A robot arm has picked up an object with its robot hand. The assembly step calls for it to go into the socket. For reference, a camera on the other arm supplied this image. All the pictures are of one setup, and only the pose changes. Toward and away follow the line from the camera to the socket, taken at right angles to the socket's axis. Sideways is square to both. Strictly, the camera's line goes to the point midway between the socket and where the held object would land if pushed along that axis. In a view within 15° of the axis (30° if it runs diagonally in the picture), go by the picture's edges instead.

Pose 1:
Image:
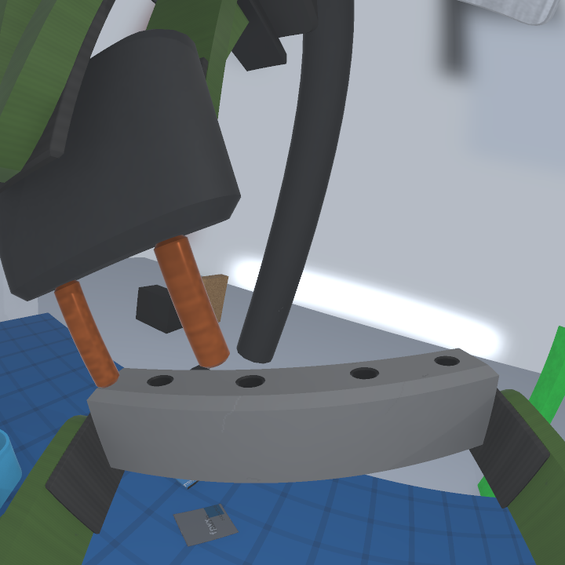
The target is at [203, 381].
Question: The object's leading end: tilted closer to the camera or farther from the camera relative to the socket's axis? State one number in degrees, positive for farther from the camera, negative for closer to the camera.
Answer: 1
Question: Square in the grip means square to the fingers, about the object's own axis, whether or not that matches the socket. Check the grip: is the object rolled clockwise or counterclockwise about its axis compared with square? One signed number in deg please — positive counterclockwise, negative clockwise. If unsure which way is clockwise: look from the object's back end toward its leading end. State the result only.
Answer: 13
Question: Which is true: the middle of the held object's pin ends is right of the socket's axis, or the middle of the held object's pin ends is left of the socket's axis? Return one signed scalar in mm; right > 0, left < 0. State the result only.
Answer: -7.6
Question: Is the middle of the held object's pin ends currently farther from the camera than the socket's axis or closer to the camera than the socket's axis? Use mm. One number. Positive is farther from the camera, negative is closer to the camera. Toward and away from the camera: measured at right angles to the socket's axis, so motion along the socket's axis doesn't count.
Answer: -14.4
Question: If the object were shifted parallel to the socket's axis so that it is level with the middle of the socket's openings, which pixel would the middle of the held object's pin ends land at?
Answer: [167, 425]

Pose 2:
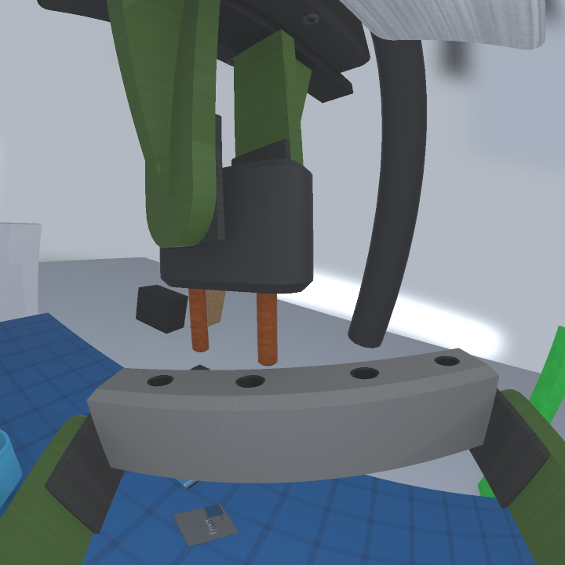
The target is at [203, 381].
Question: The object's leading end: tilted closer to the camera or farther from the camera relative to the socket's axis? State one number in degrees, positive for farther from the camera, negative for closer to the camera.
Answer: 1
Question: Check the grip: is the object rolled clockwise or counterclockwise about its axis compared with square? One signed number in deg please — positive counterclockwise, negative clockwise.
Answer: 15
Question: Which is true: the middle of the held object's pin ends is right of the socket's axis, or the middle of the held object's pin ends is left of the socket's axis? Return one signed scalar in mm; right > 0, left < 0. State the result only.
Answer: 6.9
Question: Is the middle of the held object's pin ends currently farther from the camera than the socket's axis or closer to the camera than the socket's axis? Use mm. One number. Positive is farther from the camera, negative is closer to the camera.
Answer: 11.1
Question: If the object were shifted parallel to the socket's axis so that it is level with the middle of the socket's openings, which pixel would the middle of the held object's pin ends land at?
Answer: [232, 359]

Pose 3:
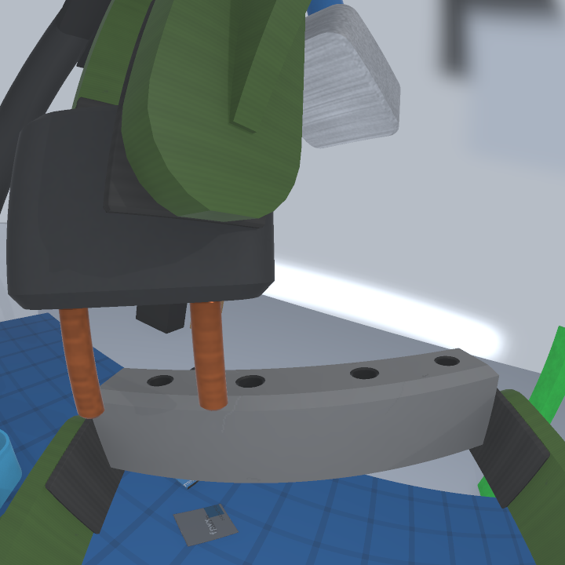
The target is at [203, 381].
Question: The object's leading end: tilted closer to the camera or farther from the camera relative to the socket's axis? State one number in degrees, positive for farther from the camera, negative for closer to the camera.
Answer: -1
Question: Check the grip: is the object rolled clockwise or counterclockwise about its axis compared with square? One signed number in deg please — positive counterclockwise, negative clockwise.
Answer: -32
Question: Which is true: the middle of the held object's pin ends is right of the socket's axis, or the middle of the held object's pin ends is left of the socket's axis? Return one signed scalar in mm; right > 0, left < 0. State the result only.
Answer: -9.8
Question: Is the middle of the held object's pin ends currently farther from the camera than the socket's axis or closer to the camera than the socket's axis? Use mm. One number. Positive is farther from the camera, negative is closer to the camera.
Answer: -14.3
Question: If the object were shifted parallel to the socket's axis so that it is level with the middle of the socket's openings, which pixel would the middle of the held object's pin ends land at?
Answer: [155, 426]

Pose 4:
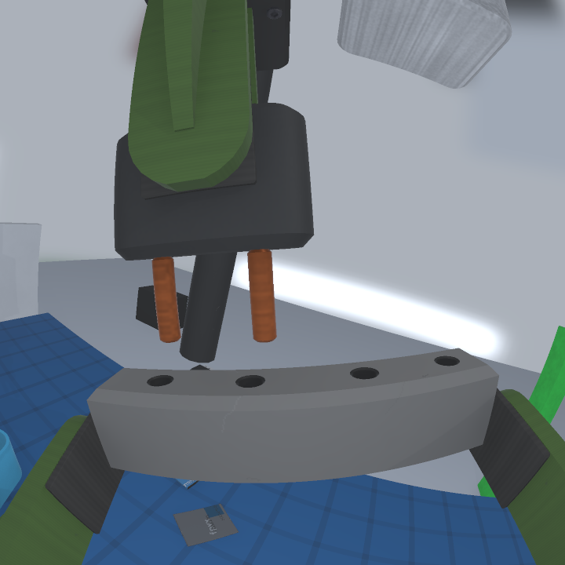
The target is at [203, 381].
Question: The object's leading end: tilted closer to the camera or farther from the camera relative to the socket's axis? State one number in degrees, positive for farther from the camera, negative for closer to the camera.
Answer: -1
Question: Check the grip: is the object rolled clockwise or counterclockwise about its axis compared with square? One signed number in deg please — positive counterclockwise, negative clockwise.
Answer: -4
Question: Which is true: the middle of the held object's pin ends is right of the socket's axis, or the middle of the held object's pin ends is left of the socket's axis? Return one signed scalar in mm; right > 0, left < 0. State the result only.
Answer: 3.4
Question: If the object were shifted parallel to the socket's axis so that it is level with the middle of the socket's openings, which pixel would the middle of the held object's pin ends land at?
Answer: [220, 381]

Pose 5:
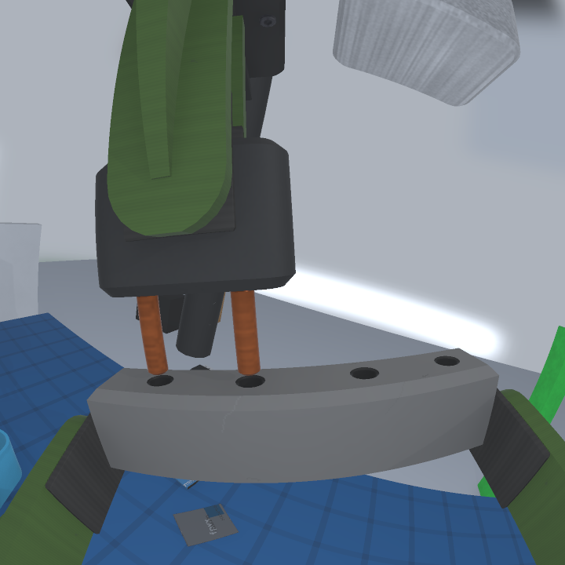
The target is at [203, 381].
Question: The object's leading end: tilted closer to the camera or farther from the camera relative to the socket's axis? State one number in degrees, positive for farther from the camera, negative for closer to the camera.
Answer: 0
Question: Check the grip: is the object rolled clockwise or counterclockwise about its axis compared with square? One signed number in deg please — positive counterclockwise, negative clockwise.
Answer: 0
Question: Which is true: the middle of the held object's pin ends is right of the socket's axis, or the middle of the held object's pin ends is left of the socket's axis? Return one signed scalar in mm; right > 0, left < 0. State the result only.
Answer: 0.0
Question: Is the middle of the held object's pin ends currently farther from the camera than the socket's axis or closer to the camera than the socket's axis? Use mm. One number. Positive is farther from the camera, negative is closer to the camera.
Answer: 0.0
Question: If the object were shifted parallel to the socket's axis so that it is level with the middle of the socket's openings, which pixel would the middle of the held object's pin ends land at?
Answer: [203, 381]

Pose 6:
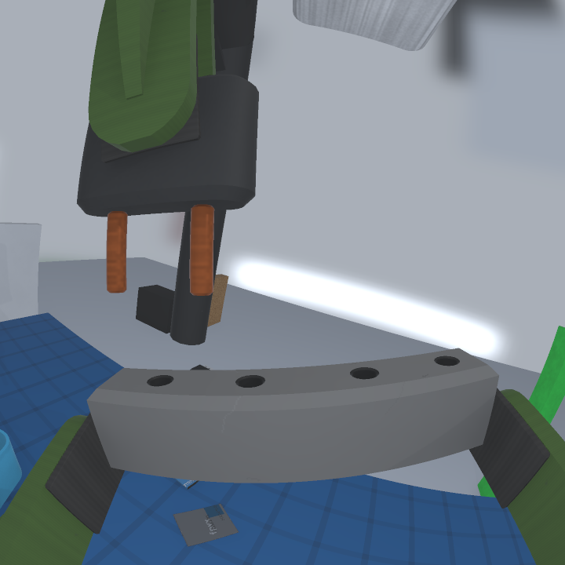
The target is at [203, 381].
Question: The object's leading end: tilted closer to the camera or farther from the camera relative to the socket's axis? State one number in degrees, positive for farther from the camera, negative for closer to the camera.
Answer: -1
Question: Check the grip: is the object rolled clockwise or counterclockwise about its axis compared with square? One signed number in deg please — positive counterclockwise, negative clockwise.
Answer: -4
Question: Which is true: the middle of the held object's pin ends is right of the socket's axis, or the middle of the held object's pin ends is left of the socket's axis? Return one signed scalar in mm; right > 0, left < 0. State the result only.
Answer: -6.9
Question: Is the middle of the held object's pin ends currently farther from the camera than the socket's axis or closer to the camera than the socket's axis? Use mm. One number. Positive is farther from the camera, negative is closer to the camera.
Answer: 3.2
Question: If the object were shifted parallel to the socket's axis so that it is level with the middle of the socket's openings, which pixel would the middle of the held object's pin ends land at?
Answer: [168, 380]

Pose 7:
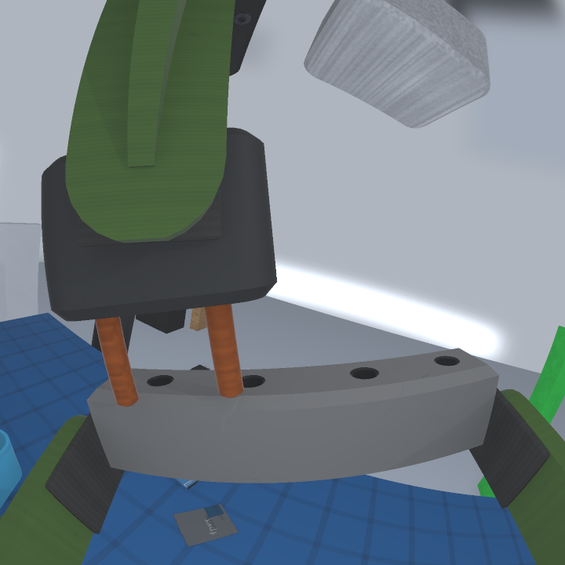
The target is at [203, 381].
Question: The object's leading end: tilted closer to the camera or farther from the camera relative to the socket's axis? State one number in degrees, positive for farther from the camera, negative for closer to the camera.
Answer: 0
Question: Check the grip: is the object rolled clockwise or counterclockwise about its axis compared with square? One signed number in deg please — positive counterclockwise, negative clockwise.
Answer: -7
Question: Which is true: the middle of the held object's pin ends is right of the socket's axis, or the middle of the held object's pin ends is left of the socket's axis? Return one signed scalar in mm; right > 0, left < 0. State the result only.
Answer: -5.3
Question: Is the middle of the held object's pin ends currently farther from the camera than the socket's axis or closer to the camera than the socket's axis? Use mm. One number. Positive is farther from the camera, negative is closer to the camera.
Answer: -7.4
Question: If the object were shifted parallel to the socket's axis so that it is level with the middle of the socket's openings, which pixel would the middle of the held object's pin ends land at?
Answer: [178, 402]

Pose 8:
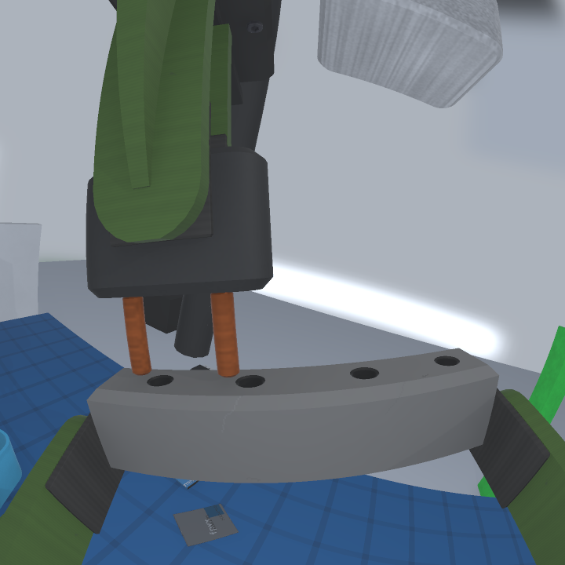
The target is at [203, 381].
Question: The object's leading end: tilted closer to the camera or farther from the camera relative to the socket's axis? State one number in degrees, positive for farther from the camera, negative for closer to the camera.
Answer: -3
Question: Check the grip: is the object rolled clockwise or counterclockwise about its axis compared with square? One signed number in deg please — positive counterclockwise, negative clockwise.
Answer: 0
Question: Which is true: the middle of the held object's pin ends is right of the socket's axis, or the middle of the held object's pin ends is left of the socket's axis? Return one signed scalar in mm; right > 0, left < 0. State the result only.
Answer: -3.8
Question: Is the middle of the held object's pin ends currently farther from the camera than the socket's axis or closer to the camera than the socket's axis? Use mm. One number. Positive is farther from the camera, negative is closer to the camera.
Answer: 1.6
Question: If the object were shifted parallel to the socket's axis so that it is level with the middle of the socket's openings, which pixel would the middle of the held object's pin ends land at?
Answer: [184, 380]
